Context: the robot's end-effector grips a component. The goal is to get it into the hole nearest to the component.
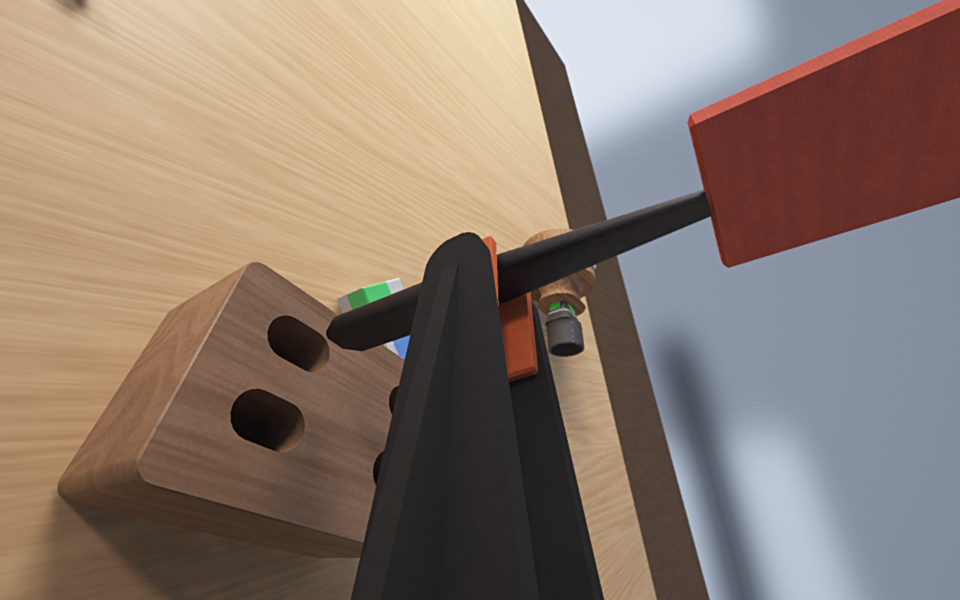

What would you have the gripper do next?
Tilt the component's tail end 5° toward the viewer, pivoting on its leading end. Then push it straight in.
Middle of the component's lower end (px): x=337, y=338
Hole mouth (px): x=300, y=344
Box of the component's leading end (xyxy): [325, 328, 347, 349]
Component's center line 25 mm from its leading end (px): x=427, y=305
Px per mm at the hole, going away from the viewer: 3.7
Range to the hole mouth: 11.1 cm
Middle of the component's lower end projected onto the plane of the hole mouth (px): x=308, y=349
